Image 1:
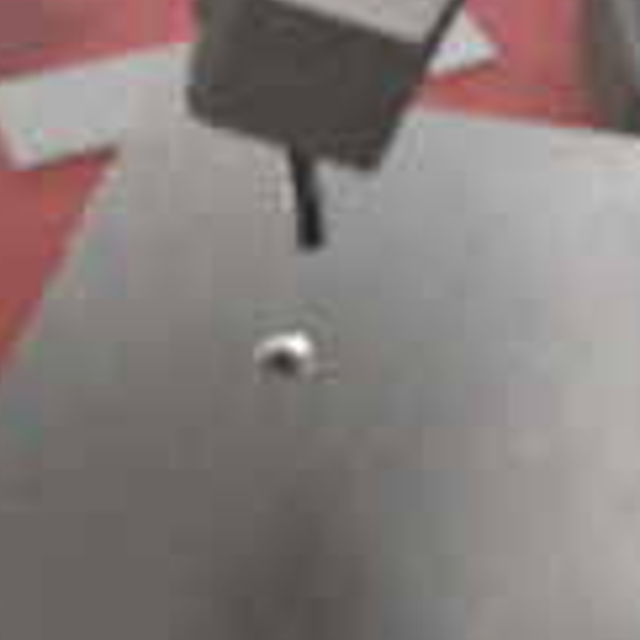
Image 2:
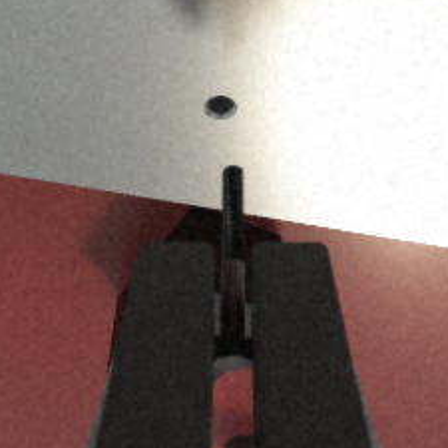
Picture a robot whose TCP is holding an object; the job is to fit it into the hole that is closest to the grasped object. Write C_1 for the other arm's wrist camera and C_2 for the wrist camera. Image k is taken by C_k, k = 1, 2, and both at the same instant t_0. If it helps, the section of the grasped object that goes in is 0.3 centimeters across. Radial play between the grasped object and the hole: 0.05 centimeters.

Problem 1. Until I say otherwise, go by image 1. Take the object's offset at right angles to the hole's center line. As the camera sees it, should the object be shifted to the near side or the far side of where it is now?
the far side
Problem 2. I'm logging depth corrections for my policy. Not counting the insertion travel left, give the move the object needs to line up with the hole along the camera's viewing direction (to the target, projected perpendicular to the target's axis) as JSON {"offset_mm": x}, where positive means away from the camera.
{"offset_mm": 1.9}
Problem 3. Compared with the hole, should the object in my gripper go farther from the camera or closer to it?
It should go farther from the camera.
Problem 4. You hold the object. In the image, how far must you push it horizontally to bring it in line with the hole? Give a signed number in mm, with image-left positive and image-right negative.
+2.0 mm
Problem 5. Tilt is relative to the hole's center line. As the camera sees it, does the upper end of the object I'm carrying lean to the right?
No
